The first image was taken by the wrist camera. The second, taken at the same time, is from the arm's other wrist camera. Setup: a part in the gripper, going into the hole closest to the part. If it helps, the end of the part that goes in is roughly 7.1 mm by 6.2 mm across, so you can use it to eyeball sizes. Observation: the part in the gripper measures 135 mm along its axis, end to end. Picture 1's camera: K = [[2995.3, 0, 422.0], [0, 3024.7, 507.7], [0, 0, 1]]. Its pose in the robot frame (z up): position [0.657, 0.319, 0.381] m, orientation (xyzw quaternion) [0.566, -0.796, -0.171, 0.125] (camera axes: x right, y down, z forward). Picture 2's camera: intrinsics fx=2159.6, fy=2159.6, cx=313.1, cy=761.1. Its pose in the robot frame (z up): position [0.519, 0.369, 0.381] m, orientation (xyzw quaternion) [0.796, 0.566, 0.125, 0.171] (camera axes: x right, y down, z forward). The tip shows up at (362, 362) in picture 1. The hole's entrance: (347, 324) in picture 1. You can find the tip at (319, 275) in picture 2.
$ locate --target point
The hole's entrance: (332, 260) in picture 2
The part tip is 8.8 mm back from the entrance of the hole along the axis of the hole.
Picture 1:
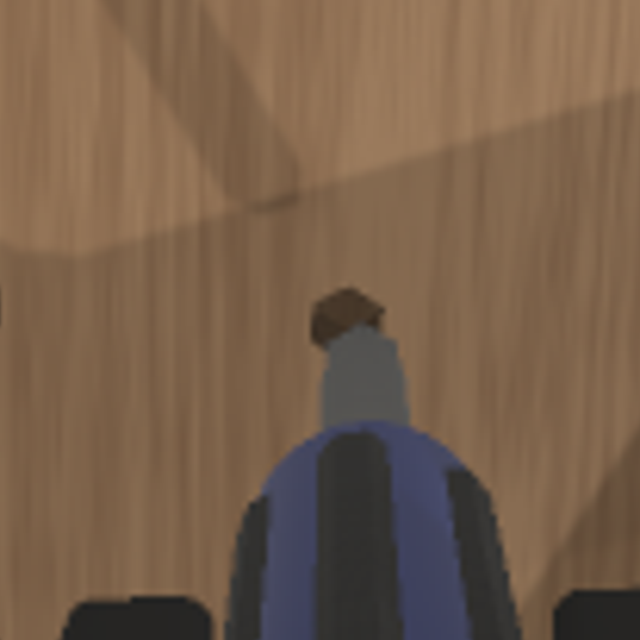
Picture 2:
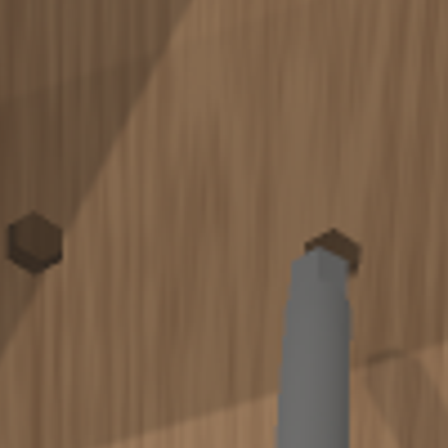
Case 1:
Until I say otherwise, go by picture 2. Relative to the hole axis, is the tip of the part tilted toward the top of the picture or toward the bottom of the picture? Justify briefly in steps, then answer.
Tip at (319, 275)
30 mm back along its center line: (314, 392)
If it were straight, that would be at (321, 338)
The difference has a component of 55.1 px toward the bottom of the picture
At about 9.84 px/mm, that's 55.1 / 9.84 = 5.6 mm
Its back end leans asin(5.6 / 30) = 11° that way, so its tip points toward the top of the picture
Answer: Up
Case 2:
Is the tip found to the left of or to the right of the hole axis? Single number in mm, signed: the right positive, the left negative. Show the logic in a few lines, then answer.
Tip at (319, 275), hole at (332, 260)
Gap along the axis ≈ 8.8 mm
Pushed straight in, it lands at (319, 259)
Its miss has a component of 12.9 px to the left
Scale that way ≈ 8.63 px/mm
Offset = 12.9 / 8.63 = 1.5 mm
Answer: -1.5
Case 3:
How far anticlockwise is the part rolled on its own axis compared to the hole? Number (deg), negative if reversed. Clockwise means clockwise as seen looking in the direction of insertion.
4
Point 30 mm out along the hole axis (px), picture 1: (340, 459)
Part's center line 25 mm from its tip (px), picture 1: (365, 422)
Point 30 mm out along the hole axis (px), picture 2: (335, 319)
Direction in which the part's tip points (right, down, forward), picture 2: [0.02, -0.58, 0.82]
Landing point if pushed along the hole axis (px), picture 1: (363, 325)
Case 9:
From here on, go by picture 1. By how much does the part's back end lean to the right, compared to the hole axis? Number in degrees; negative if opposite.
1
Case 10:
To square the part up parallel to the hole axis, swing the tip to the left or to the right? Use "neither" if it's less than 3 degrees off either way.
neither
